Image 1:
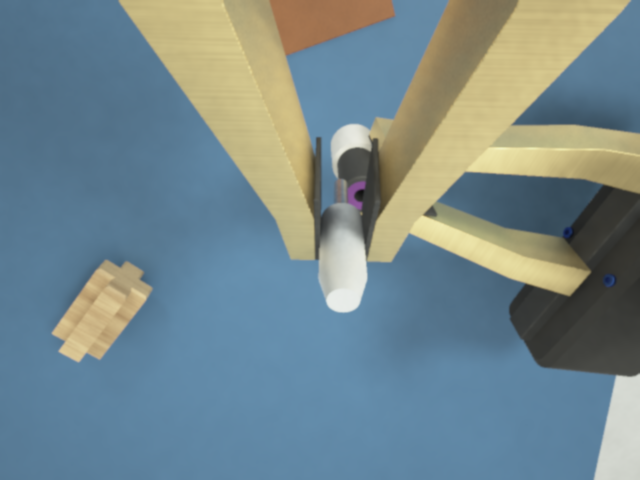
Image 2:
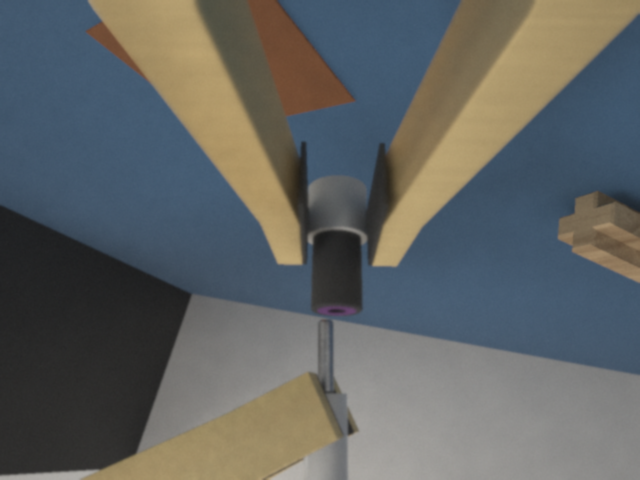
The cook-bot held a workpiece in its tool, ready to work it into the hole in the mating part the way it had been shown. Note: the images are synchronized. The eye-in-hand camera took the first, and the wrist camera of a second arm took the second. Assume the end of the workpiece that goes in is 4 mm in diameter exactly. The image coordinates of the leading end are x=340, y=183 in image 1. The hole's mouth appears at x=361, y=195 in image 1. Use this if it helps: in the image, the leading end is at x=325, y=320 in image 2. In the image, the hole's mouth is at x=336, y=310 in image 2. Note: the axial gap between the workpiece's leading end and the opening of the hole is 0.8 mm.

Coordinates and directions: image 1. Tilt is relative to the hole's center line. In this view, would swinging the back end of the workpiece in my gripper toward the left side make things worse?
Yes
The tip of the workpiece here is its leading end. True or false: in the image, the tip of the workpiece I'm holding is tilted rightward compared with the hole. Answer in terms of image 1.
True
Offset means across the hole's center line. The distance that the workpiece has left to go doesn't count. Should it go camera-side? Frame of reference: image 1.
No.
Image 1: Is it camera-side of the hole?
Yes.
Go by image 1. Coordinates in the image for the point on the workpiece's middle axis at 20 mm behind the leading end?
x=341, y=224
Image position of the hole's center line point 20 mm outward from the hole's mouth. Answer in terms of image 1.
x=368, y=236
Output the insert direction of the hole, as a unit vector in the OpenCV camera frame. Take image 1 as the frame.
[-0.02, -0.61, 0.79]
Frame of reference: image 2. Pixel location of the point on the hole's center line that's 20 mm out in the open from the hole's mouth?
x=336, y=397
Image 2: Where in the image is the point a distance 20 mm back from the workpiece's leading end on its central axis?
x=325, y=402
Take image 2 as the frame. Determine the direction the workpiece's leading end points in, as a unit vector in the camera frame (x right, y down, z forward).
[0.01, -0.94, 0.33]
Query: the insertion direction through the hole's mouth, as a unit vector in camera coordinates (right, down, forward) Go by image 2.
[0.02, -0.93, 0.37]
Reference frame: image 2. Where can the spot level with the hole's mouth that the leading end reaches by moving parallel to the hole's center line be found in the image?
x=325, y=317
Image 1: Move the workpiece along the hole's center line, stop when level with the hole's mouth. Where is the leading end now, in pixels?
x=340, y=182
